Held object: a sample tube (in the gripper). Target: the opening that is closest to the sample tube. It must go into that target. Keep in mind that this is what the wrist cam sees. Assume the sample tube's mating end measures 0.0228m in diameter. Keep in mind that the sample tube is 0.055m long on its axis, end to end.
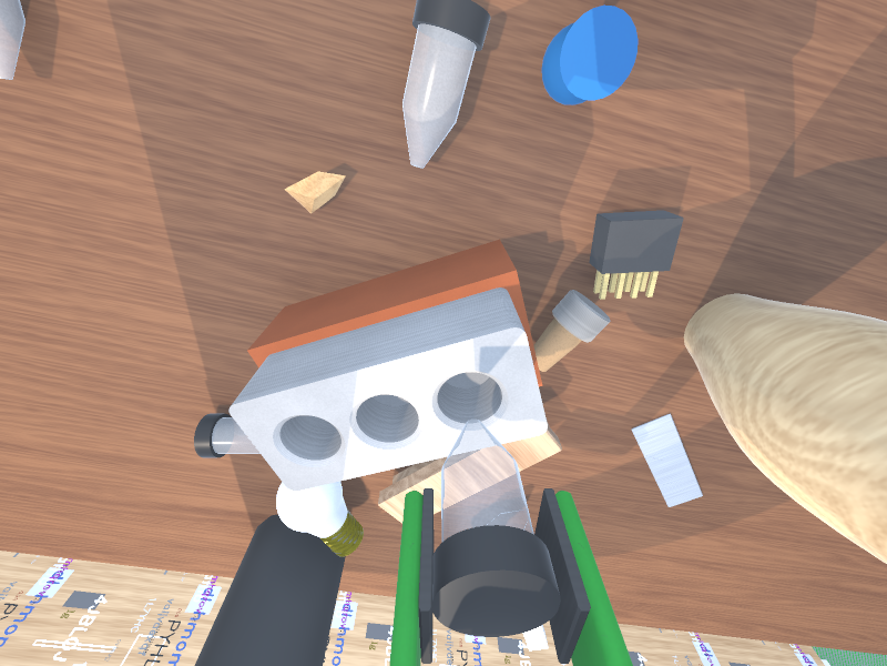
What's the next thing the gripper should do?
It's lined up and straight, so push it straight in.

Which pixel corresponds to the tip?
(473, 425)

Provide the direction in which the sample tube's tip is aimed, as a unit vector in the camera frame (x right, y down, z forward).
[0.00, -0.49, 0.87]

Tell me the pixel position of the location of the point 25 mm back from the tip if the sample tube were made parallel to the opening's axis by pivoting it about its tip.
(481, 486)

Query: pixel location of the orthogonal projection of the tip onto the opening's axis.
(472, 425)
